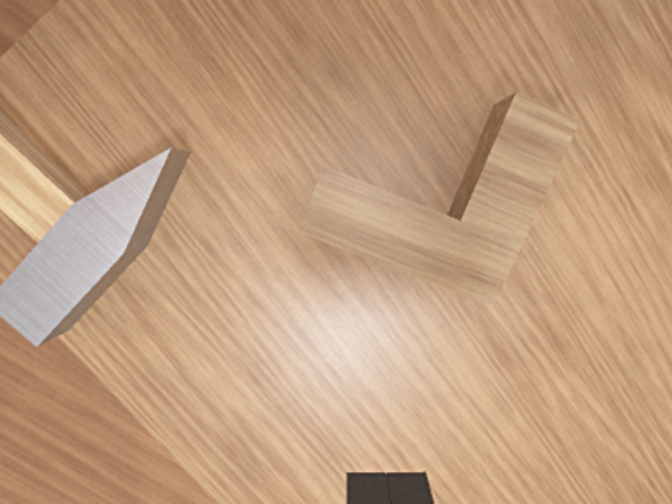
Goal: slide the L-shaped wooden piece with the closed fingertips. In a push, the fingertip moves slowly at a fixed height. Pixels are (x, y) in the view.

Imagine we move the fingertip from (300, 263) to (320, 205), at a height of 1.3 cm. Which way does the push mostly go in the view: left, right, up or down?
up

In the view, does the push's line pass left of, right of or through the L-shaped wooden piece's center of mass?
Left of it

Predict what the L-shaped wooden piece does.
It slides, and turns clockwise by about 15° (seen from above).
